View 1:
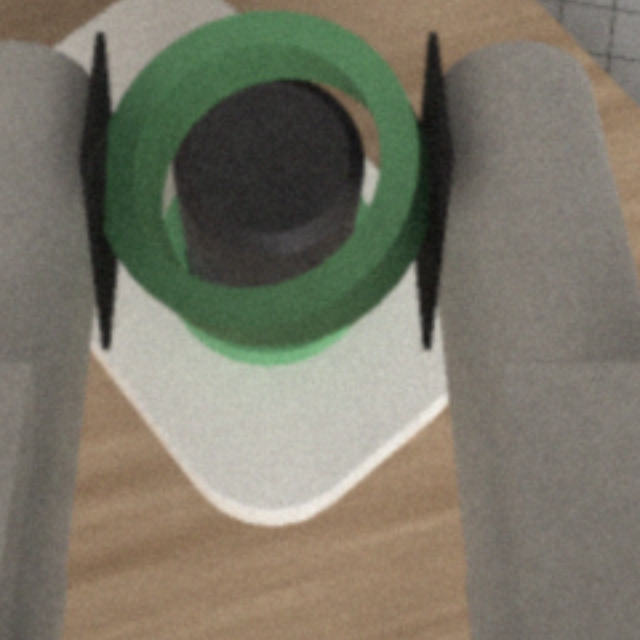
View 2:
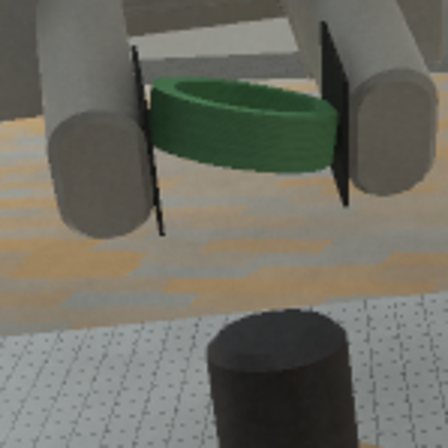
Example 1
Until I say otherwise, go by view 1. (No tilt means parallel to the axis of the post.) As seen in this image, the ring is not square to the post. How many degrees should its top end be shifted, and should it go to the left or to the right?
14.9 degrees, to the right
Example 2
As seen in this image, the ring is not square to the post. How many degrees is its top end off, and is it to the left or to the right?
14.9 degrees, to the left
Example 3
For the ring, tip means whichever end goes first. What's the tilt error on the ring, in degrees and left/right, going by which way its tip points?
14.9° right
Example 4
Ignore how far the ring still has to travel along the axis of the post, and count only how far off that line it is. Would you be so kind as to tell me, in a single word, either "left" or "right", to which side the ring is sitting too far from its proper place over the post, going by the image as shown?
right
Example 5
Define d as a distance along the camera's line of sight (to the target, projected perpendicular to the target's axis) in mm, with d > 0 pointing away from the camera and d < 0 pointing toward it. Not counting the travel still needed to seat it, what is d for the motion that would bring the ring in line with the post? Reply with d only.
11.5
